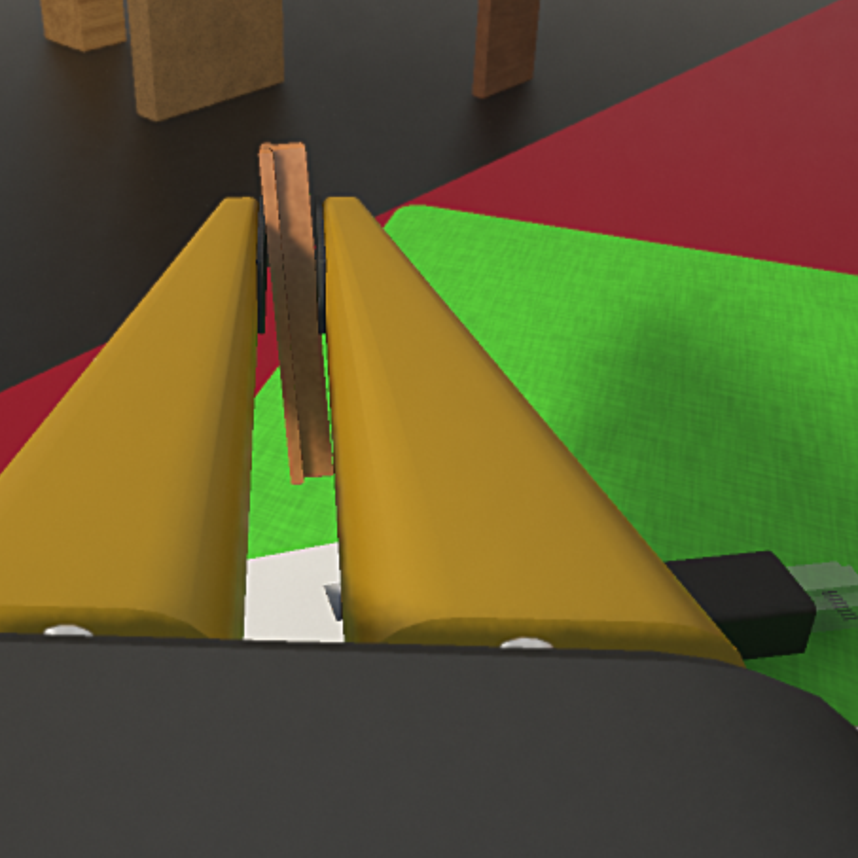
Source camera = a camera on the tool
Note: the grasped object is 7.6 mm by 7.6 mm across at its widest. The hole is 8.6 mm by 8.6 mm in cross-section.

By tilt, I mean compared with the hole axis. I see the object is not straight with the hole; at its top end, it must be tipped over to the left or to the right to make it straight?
It must be tipped to the right.
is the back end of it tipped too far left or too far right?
left
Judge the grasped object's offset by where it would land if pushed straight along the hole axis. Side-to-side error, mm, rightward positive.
-7 mm
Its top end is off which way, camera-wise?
Away from the camera.
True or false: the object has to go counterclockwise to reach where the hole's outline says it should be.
True.
